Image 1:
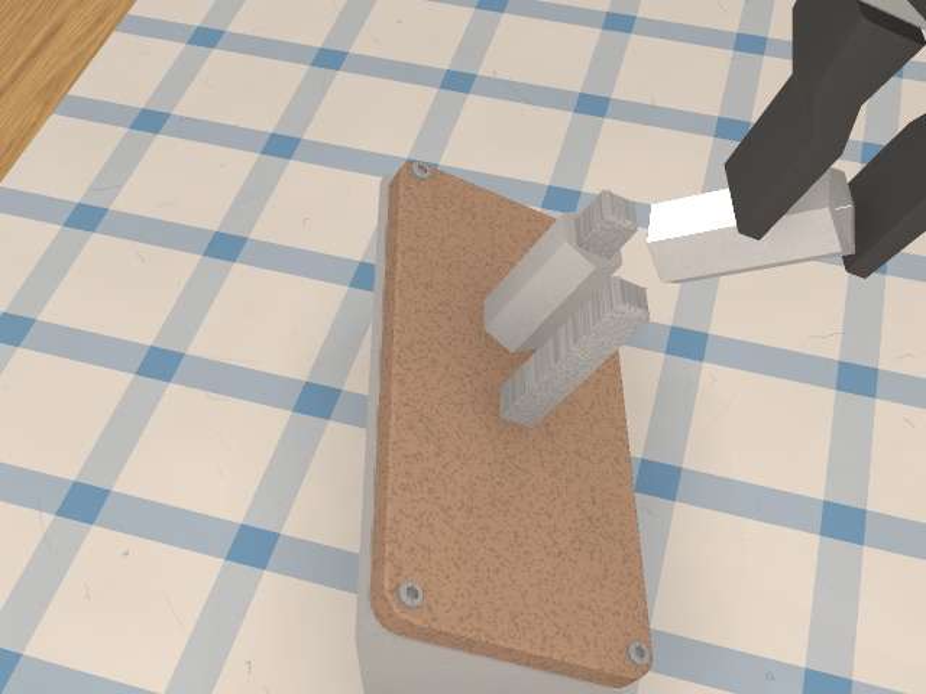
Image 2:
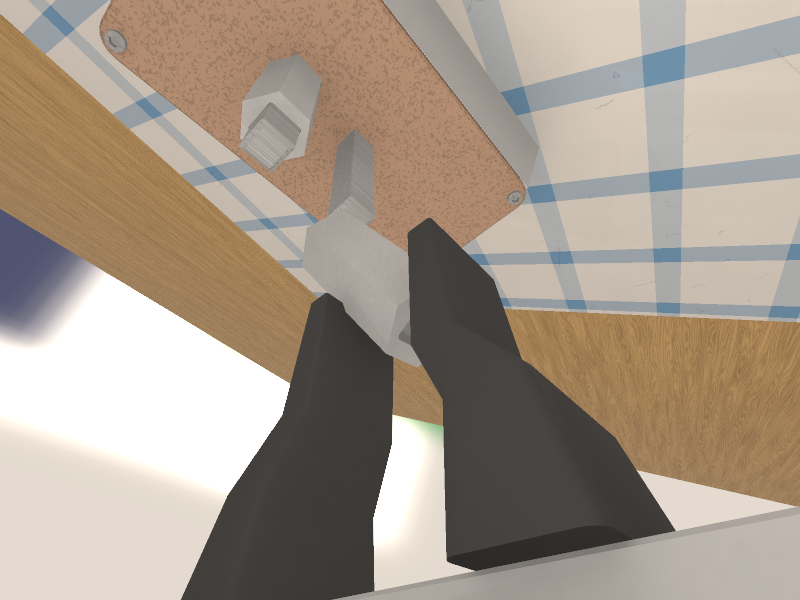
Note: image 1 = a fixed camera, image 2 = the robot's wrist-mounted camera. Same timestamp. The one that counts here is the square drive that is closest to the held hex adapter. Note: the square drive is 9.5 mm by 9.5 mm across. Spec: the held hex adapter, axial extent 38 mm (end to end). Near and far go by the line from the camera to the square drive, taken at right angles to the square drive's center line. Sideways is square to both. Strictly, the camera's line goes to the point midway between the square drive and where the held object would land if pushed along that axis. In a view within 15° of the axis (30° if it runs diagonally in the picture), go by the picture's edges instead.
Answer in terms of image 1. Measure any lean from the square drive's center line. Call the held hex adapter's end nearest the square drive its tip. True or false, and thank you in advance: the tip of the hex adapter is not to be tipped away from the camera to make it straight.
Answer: False
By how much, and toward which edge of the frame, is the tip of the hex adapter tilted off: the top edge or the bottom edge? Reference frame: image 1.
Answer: 31° toward the top edge
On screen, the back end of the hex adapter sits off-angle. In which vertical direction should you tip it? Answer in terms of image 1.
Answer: Up
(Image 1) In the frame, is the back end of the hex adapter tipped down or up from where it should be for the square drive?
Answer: down
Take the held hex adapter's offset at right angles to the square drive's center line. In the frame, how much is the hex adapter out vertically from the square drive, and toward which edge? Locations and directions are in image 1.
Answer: 3.1 mm, toward the top edge
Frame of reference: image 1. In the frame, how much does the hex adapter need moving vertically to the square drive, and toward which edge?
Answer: 3.1 mm, toward the bottom edge
